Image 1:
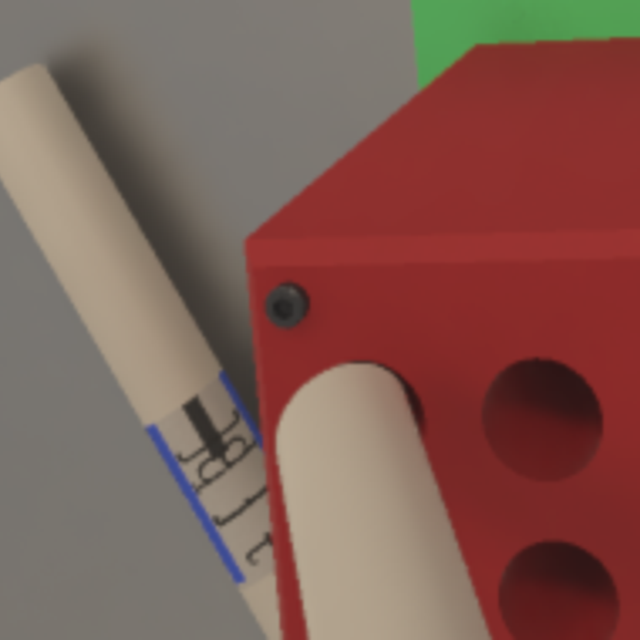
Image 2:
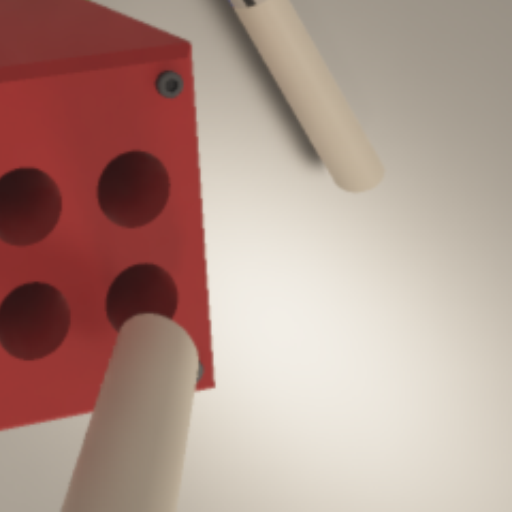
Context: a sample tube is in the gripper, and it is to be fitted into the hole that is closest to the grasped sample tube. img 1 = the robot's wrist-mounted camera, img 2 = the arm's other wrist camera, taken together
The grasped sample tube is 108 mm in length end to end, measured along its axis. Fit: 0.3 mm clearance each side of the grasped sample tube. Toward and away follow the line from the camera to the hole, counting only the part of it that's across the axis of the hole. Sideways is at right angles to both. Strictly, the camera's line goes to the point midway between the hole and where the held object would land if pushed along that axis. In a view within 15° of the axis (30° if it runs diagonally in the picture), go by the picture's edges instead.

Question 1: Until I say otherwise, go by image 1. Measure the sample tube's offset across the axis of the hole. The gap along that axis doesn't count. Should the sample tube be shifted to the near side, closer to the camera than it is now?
No
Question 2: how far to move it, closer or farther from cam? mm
farther, 3.5 mm
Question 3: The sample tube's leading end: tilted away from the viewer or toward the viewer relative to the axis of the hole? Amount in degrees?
Away, 23.2°
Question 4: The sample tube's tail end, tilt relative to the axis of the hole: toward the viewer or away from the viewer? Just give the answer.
Toward
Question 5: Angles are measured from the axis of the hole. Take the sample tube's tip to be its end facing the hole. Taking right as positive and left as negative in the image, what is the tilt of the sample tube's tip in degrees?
-26.2°
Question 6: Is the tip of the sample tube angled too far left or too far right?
Too far left
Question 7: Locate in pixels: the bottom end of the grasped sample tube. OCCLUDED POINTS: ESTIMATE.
(341, 421)
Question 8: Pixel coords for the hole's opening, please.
(366, 421)
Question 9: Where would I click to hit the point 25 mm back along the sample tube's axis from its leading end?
(386, 592)
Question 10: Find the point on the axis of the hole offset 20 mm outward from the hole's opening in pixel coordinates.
(256, 563)
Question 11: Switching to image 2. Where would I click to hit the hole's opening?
(142, 301)
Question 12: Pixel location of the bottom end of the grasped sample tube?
(157, 349)
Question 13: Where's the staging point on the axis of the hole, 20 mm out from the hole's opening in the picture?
(212, 377)
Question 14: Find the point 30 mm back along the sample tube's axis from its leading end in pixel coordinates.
(126, 482)
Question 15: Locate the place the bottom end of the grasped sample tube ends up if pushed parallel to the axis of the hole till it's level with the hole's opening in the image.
(137, 326)
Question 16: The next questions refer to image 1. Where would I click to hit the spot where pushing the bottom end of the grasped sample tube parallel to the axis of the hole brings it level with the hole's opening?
(373, 382)
